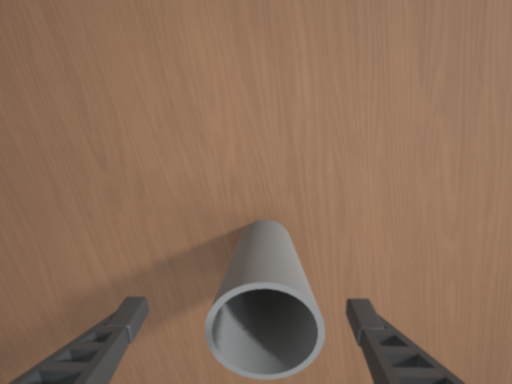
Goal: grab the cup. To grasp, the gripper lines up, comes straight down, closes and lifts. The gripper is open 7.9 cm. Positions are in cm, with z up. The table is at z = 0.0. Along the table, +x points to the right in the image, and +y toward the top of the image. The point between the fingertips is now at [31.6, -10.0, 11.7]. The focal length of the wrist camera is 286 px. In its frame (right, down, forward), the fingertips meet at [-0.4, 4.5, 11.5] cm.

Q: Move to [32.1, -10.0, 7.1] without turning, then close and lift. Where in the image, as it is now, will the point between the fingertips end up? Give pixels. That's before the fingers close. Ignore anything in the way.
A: [261, 249]

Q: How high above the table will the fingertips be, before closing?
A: 7.1 cm

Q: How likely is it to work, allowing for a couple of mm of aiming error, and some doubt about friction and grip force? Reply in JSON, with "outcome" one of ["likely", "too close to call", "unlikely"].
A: {"outcome": "unlikely"}

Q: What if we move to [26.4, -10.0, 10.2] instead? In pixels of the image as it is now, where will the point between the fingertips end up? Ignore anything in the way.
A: [135, 280]

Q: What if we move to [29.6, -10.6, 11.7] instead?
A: [197, 315]

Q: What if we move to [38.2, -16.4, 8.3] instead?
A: [366, 360]

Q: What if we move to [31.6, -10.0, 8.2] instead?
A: [250, 260]

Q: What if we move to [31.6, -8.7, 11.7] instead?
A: [245, 276]

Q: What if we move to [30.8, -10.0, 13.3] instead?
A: [221, 336]

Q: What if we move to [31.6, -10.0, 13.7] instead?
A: [242, 346]
